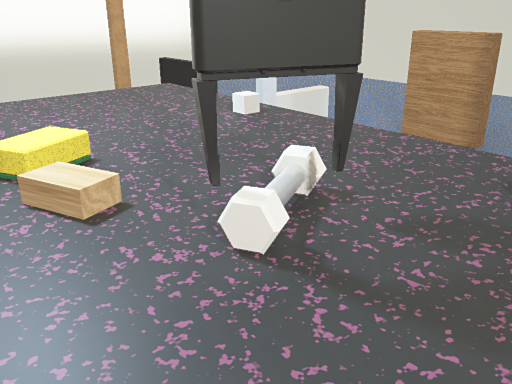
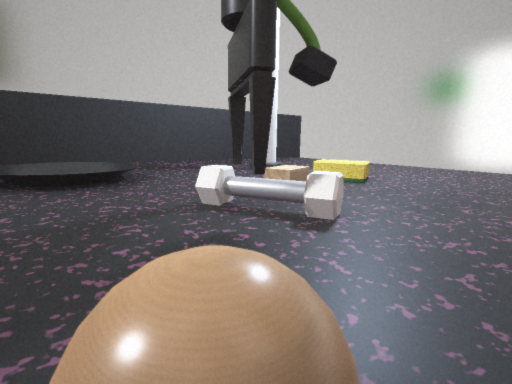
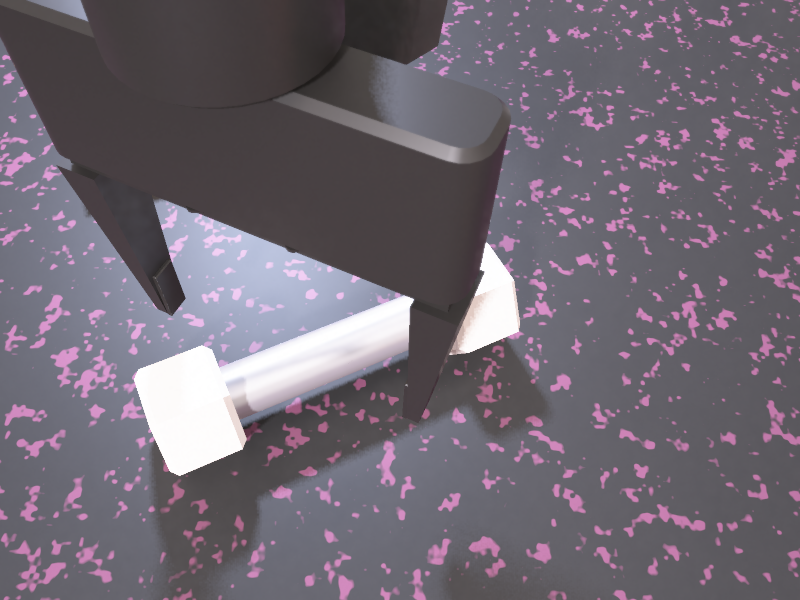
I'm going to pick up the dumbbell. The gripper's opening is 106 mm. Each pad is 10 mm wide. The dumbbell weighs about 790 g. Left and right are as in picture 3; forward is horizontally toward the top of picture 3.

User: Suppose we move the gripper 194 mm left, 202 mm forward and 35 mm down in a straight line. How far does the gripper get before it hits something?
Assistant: About 221 mm
